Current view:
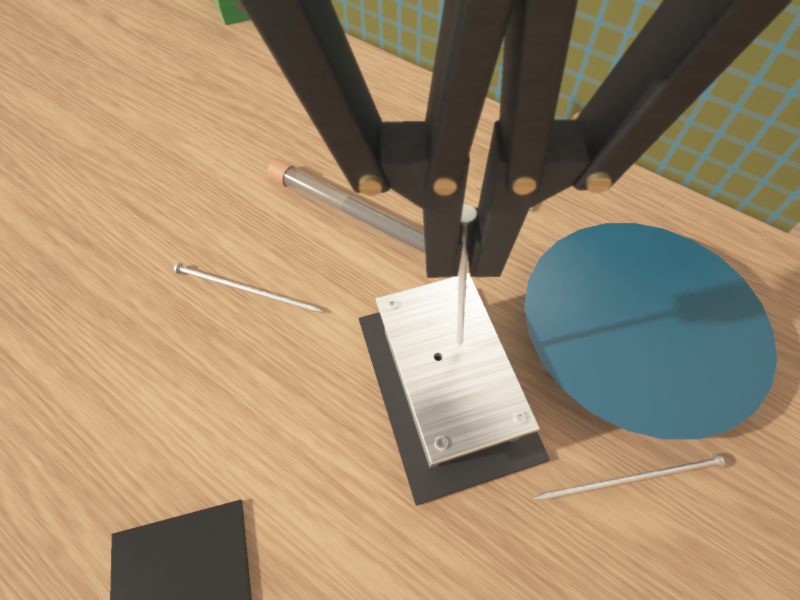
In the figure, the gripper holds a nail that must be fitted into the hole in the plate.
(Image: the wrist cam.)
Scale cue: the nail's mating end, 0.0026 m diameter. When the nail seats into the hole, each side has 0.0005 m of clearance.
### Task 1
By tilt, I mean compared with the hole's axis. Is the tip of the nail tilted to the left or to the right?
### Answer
The tip is tilted to the right.

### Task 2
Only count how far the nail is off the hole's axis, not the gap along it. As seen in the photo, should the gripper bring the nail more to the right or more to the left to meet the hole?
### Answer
It should bring it more to the left.

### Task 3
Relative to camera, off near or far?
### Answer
Far
